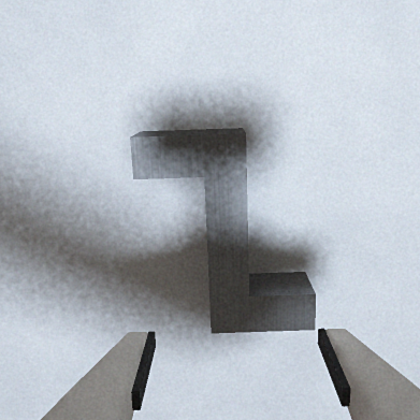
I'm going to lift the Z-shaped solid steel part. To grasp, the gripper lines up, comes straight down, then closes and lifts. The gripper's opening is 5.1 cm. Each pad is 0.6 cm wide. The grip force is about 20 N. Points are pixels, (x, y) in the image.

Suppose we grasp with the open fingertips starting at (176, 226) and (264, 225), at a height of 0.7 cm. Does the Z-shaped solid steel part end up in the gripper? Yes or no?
Yes
